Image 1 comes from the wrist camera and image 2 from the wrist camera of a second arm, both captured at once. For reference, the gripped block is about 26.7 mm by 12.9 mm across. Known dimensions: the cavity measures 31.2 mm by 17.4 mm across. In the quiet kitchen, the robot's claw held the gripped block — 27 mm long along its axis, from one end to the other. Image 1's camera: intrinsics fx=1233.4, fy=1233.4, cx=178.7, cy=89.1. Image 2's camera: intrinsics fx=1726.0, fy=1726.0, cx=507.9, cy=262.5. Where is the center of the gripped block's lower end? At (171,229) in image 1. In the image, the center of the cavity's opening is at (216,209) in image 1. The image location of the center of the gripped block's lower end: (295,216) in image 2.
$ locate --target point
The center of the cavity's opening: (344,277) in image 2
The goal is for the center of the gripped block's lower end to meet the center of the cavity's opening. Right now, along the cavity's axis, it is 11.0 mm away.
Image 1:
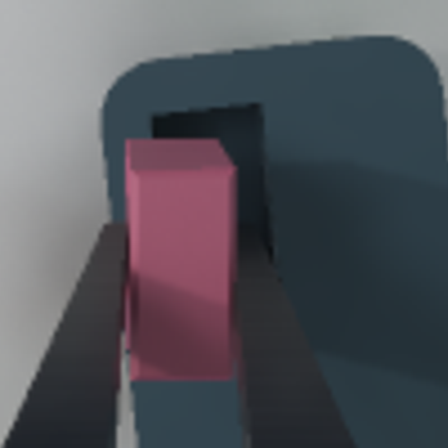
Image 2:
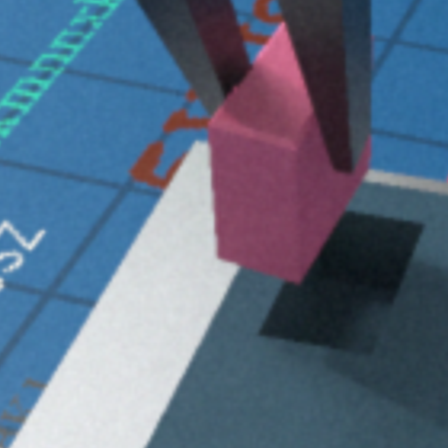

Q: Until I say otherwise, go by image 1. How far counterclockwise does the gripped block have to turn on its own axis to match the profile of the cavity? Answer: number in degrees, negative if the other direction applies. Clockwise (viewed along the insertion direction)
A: 6
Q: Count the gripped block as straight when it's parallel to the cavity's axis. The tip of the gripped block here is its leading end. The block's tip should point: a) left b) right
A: b
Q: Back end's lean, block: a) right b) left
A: a
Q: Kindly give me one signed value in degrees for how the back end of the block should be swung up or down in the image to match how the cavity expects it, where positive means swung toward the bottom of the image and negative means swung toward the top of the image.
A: -4°
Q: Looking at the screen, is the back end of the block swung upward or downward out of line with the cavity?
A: downward
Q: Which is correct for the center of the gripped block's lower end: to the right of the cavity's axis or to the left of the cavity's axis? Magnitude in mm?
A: left, 7 mm
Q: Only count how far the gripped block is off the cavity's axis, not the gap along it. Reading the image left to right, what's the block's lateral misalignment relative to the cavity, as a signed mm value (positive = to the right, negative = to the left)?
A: -7 mm
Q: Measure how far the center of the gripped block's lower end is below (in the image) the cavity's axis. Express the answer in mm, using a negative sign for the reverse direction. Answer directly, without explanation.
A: 1
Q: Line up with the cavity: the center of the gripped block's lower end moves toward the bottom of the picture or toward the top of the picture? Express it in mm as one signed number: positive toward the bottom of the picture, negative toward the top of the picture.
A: -1
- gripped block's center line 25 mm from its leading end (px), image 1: (182,273)
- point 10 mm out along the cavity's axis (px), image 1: (218,219)
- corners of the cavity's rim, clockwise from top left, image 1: (149,115), (261,102), (284,303), (172,316)
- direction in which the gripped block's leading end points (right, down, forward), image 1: [-0.06, -0.11, 0.99]
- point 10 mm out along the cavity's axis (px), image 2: (342,226)
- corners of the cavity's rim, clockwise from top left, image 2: (320,206), (425,223), (371,355), (257,335)
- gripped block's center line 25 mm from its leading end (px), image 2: (292,86)
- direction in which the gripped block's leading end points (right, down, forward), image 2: [-0.07, 0.70, 0.71]
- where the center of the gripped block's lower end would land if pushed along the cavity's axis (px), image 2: (299,271)
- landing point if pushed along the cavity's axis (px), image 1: (171,218)
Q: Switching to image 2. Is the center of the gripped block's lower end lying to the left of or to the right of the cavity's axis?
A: left
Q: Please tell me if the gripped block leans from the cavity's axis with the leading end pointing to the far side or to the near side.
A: far side
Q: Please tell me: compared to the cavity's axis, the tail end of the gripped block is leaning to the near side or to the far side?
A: near side
